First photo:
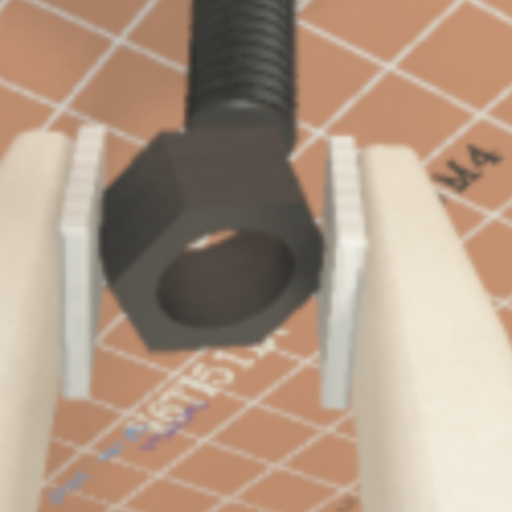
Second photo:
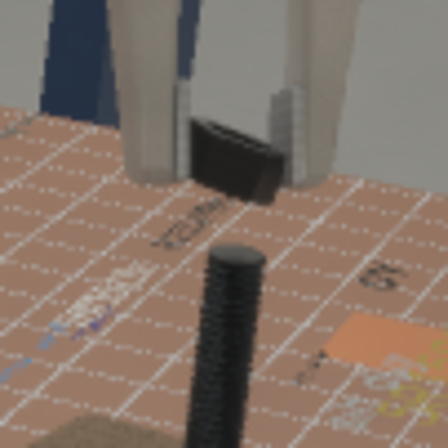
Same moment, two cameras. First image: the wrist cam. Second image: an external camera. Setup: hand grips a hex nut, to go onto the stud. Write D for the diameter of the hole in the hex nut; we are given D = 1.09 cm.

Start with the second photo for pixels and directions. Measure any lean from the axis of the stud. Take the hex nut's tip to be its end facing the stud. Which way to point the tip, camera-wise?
Away from the camera.

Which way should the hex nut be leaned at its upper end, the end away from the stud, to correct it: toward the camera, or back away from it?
Toward the camera

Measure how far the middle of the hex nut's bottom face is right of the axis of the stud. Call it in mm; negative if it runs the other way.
-4.2
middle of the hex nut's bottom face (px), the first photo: (197, 201)
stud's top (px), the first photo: (240, 142)
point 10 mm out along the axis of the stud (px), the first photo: (237, 236)
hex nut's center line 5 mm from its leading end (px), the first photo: (214, 247)
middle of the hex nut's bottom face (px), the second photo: (219, 186)
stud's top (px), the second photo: (236, 253)
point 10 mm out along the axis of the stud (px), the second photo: (244, 192)
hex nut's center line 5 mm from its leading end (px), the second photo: (230, 157)
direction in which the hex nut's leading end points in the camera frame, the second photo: [-0.37, 0.92, -0.11]
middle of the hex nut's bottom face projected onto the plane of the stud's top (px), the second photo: (211, 244)
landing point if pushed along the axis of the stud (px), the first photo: (202, 109)
